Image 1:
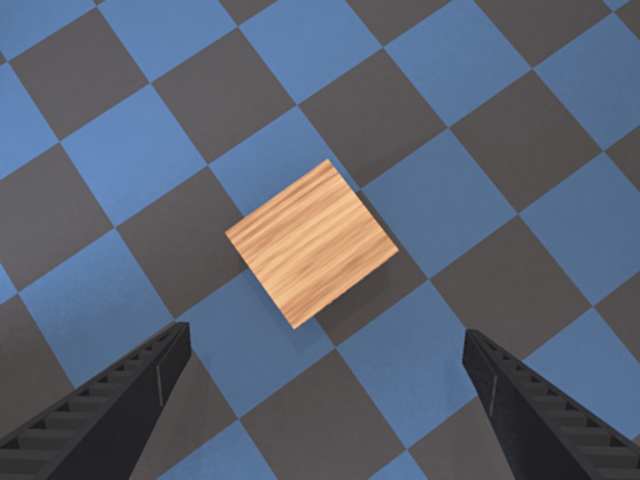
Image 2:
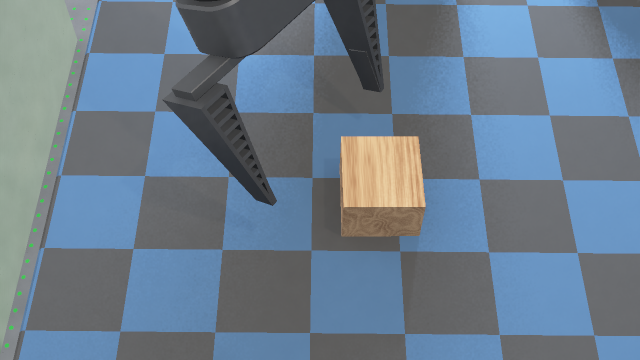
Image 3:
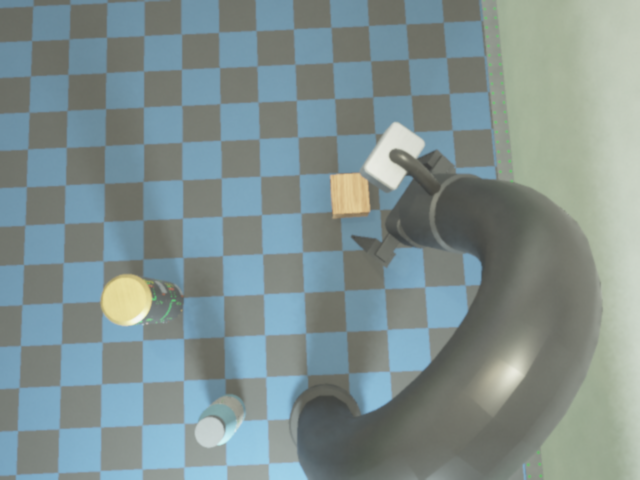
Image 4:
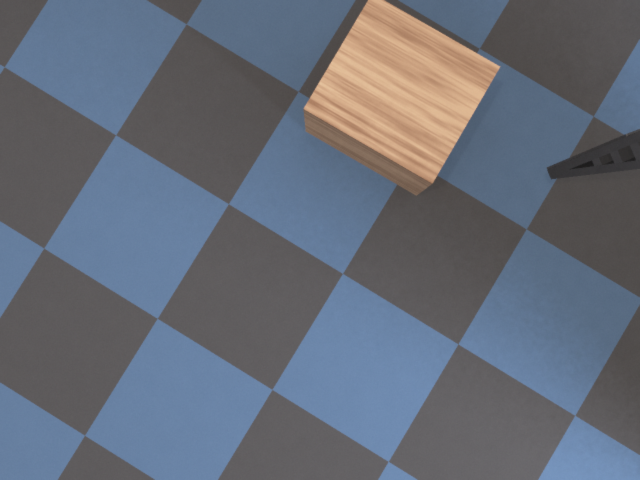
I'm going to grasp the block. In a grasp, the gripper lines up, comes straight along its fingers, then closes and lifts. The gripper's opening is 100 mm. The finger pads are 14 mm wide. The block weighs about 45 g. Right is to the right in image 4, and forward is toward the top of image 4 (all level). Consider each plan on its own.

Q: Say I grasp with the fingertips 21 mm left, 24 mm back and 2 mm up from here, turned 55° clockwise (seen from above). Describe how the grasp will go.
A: The fingers miss it, and close on air.

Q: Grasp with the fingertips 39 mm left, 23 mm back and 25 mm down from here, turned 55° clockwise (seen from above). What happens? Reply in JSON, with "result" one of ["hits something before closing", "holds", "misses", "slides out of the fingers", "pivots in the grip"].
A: {"result": "holds"}

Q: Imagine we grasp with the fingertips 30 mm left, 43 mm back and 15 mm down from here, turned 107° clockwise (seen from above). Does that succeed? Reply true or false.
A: false

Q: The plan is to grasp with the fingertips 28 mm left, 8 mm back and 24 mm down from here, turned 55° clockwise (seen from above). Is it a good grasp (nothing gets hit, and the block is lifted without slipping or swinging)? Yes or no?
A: Yes

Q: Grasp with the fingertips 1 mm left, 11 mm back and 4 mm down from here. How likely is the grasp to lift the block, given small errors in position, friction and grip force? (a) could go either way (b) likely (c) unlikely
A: c

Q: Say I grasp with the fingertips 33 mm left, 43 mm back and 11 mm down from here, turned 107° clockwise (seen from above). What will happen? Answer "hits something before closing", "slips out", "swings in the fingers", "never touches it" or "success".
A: slips out

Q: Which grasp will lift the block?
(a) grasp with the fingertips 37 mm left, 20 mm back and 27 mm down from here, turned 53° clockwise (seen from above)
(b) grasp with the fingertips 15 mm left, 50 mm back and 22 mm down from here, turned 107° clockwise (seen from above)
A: (a)

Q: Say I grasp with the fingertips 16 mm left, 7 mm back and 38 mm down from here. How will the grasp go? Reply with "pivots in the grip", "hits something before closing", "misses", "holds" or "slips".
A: hits something before closing

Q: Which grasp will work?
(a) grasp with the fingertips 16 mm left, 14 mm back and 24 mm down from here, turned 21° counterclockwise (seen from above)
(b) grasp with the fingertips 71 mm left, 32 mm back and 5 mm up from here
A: (a)
